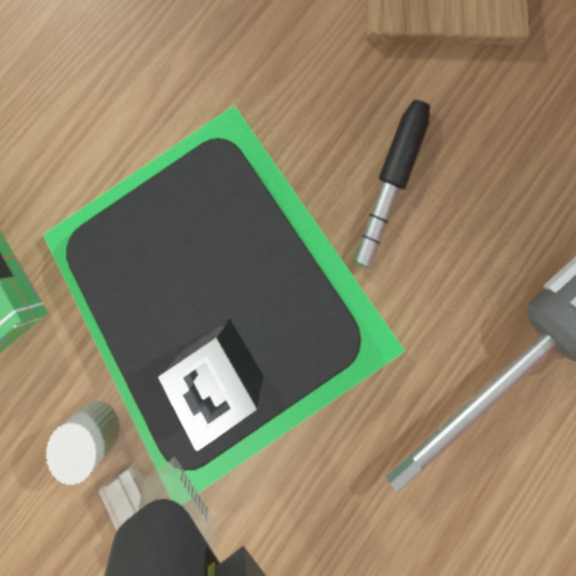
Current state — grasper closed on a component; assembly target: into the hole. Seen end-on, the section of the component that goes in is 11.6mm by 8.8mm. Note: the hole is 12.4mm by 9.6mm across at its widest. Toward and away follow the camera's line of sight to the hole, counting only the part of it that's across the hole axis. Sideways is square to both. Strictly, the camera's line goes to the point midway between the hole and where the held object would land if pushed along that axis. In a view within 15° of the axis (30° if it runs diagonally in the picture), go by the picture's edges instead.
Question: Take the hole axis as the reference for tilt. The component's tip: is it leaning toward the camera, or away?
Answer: toward

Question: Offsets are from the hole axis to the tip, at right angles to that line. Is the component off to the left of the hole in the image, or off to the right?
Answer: It's off to the right.

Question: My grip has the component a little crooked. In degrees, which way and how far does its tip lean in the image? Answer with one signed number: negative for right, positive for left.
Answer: 11.3°

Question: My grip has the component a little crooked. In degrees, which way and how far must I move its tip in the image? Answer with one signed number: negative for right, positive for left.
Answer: -11.3°

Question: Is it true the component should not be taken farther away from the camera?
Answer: Yes
